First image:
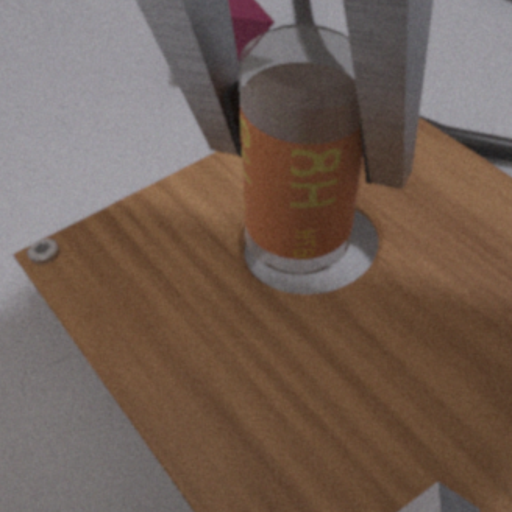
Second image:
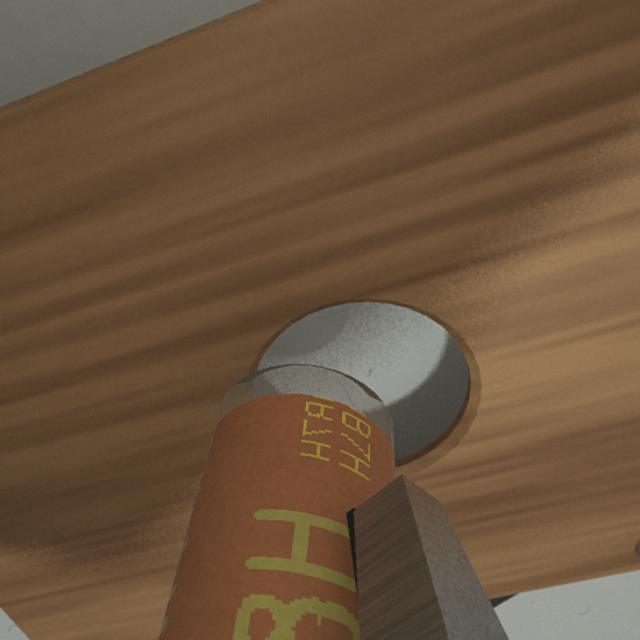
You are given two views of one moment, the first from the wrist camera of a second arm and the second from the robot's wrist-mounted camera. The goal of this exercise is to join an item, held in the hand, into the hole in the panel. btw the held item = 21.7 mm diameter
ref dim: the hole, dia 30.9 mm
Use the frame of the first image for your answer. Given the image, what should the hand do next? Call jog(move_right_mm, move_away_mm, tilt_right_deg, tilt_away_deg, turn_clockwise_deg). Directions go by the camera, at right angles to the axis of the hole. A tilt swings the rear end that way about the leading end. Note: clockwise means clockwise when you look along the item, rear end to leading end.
jog(2.8, 8.9, -7, 4, 0)
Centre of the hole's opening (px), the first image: [311, 238]
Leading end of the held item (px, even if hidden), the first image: [298, 239]
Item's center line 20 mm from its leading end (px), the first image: [301, 170]
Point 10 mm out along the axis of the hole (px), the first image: [307, 206]
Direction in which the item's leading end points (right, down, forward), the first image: [-0.12, 0.64, 0.76]
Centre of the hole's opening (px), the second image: [361, 400]
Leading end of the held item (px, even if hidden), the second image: [306, 417]
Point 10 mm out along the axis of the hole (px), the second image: [368, 449]
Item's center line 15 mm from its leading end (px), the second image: [294, 519]
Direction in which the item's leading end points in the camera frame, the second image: [0.13, -0.60, 0.79]
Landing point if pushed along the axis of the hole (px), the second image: [305, 373]
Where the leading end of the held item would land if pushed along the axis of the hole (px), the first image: [302, 268]

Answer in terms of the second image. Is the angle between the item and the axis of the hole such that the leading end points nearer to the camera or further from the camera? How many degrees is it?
6° nearer

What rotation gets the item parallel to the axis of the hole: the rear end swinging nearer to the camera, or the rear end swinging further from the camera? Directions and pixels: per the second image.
Nearer
